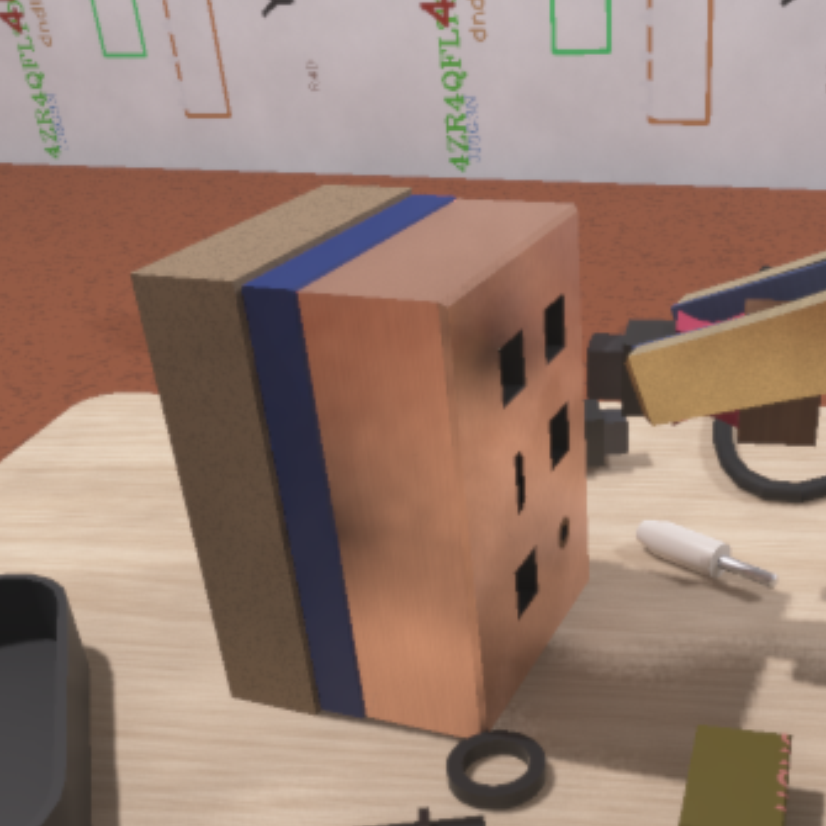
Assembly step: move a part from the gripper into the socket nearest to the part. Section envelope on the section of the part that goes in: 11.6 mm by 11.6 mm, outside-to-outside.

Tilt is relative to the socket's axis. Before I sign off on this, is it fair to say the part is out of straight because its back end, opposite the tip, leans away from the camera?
Yes
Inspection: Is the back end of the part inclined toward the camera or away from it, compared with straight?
The back end is inclined 12° away from the camera.
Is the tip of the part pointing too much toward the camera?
Yes
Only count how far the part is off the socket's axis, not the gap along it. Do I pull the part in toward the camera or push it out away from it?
Pull it in toward the camera, 3 mm.
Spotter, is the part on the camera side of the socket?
No
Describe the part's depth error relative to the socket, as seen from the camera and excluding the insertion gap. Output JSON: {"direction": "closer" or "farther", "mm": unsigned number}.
{"direction": "farther", "mm": 3}
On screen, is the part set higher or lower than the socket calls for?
lower
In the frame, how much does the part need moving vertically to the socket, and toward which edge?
8 mm, toward the top edge
